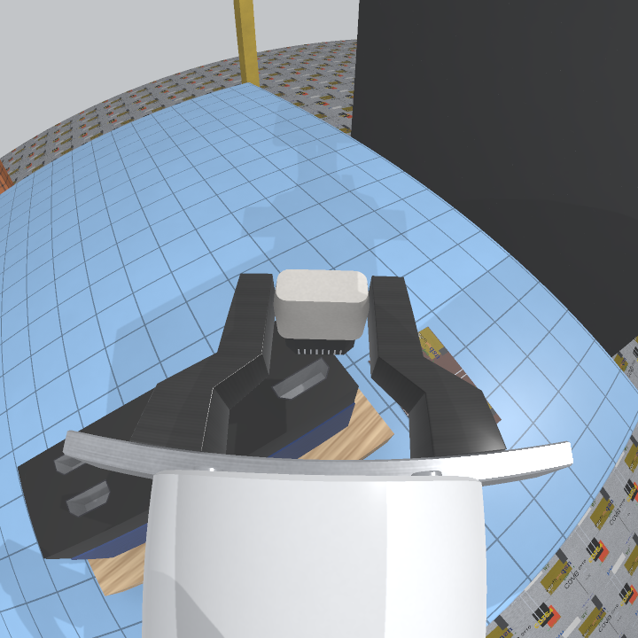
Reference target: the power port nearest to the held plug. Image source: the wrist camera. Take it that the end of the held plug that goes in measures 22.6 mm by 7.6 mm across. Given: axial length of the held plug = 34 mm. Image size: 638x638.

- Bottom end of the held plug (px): x=319, y=344
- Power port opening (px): x=302, y=380
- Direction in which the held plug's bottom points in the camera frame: [-0.01, 0.51, 0.86]
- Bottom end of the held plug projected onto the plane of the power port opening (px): x=319, y=374
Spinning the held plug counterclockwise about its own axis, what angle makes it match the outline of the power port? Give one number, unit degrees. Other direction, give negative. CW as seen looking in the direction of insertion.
35
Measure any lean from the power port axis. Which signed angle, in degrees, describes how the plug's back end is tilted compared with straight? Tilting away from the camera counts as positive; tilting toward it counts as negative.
-3°
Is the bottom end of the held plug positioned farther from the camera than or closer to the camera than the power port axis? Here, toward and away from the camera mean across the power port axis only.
Farther
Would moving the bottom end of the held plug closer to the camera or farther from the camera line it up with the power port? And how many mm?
2.5 mm closer
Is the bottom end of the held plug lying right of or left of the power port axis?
Right
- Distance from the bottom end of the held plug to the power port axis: 7.1 mm
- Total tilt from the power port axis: 3°
